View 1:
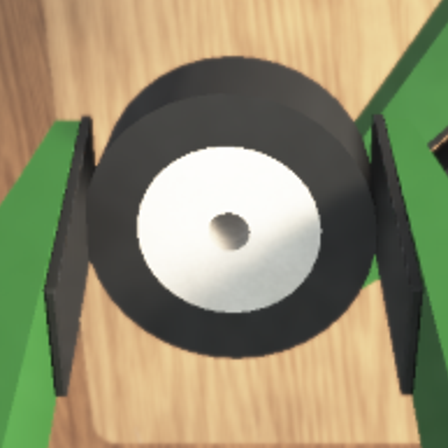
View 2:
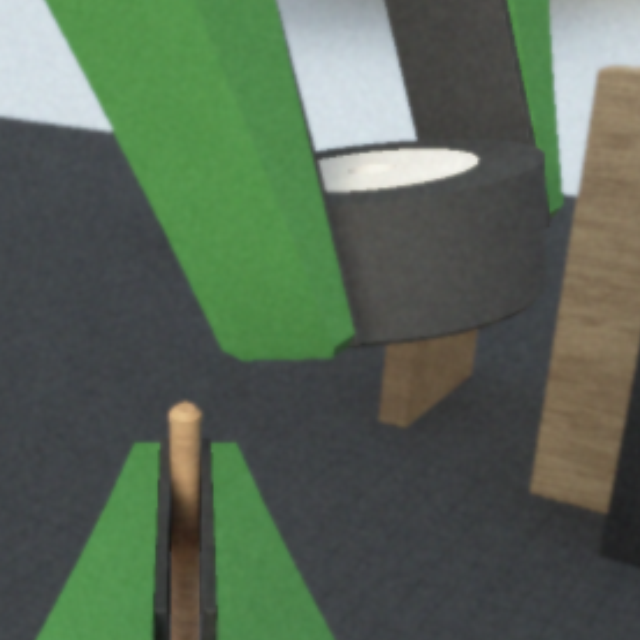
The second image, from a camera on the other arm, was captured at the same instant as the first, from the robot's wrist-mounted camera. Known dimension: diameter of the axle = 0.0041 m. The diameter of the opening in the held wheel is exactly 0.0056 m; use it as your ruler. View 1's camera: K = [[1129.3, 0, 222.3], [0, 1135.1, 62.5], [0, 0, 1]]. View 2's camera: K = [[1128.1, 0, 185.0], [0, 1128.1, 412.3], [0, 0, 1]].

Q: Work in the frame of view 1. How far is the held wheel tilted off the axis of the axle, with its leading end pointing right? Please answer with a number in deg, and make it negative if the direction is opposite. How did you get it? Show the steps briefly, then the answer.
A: Leading end at (236, 181)
10 mm back along its center line: (231, 213)
If it were straight, that would be at (236, 196)
The difference has a component of 5.2 px left
At about 7.42 px/mm, that's 5.2 / 7.42 = 0.7 mm
Its back end leans asin(0.7 / 10) = 4° that way, so its leading end points right
Answer: 4
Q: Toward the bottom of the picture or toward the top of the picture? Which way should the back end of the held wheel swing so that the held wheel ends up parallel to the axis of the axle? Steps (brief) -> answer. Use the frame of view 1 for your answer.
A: Leading end at (236, 181)
10 mm back along its center line: (231, 213)
If it were straight, that would be at (236, 196)
The difference has a component of 17.4 px toward the bottom of the picture
At about 7.34 px/mm, that's 17.4 / 7.34 = 2.4 mm
Its back end leans asin(2.4 / 10) = 14° that way, so its leading end points toward the top of the picture
Answer: Up
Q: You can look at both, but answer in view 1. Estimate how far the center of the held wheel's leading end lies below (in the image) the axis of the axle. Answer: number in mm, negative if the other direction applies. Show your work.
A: Leading end at (236, 181), axle at (332, 271)
Gap along the axis ≈ 16.5 mm
Pushed straight on, it lands at (236, 160)
Its miss has a component of 110.7 px toward the top of the picture
Scale that way ≈ 6.23 px/mm
Offset = 110.7 / 6.23 = 17.8 mm
Answer: -17.8
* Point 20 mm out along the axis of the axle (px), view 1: (345, 310)
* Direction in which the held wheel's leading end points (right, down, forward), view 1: [0.08, -0.33, 0.94]
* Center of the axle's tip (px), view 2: (185, 407)
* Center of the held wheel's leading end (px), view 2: (380, 297)
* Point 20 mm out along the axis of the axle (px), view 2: (185, 267)
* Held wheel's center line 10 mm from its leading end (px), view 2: (374, 215)
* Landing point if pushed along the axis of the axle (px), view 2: (367, 411)
